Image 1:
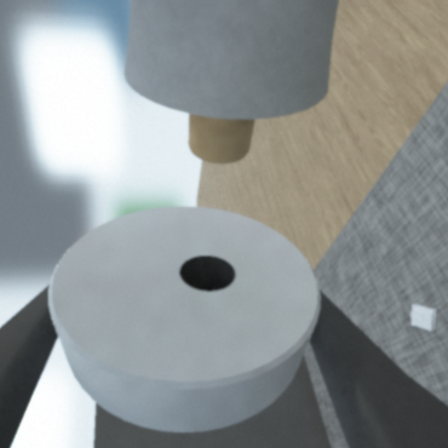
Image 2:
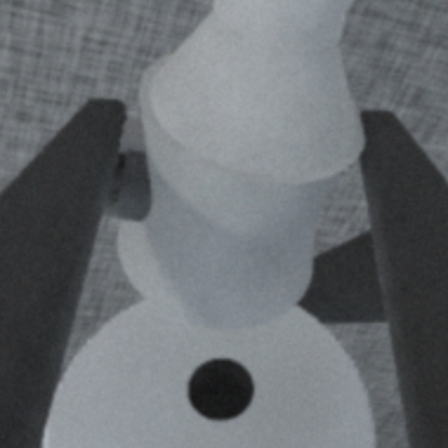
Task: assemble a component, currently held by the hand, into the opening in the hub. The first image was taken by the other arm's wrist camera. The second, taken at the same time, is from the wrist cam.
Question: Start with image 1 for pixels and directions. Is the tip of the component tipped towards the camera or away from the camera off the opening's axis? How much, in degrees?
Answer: away, 10°
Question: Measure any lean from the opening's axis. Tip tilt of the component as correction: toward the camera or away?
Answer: As correction, the tip should be tilted 10° toward the camera.
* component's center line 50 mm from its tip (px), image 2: (272, 37)
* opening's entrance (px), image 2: (220, 388)
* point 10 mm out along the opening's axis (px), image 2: (221, 356)
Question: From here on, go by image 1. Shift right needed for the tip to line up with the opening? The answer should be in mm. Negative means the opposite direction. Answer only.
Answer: -0.3
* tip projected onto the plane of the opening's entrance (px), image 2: (203, 385)
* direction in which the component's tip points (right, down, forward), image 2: [-0.22, 0.82, 0.54]
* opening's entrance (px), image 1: (207, 272)
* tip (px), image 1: (218, 147)
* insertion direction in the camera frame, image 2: [-0.06, 0.83, 0.56]
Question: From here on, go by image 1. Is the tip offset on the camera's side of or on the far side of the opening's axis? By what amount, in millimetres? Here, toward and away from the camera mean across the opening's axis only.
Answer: far side, 3.4 mm
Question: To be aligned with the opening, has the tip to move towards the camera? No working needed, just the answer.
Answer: yes
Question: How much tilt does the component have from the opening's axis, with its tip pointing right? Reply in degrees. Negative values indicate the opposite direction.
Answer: -1
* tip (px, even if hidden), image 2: (204, 293)
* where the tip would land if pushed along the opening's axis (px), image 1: (209, 263)
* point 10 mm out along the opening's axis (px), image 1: (210, 234)
